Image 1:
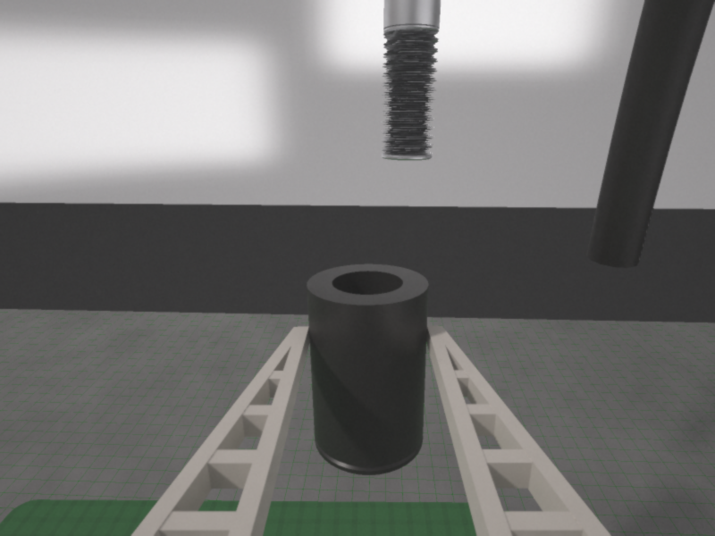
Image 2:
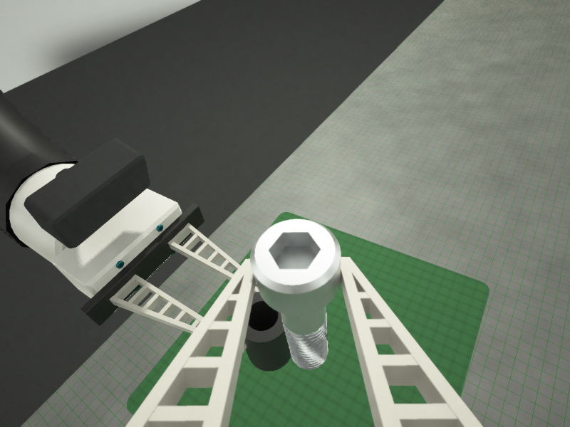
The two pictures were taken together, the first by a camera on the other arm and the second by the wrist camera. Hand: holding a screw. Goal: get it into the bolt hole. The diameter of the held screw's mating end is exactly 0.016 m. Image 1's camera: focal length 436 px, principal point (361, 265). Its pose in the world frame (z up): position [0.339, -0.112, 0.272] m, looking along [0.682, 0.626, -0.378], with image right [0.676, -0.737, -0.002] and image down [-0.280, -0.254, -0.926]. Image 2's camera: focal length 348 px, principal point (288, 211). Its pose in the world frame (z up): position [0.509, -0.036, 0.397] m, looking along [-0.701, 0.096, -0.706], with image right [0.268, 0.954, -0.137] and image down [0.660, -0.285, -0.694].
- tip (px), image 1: (406, 157)
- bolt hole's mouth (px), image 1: (367, 281)
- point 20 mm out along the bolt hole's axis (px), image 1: (366, 199)
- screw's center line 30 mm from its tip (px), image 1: (410, 48)
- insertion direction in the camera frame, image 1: [0.01, 0.95, 0.30]
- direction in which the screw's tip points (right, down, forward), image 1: [0.00, 0.94, 0.33]
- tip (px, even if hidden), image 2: (309, 351)
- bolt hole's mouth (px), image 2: (262, 315)
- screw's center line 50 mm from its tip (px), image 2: (300, 290)
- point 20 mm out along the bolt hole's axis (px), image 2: (257, 297)
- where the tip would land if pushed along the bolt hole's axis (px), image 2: (310, 372)
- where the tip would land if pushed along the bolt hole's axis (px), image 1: (404, 243)
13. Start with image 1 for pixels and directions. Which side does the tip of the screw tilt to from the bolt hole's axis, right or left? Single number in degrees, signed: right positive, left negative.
-1
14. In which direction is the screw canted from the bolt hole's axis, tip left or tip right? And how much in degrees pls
left, 1°
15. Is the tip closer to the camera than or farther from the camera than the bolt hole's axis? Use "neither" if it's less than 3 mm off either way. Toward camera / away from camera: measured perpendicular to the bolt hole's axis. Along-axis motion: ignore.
farther
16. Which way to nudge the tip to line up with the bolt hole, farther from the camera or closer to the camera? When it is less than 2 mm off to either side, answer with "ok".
closer
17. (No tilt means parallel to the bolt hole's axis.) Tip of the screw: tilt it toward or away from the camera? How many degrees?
Toward, 2°
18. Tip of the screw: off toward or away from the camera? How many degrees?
Away, 2°
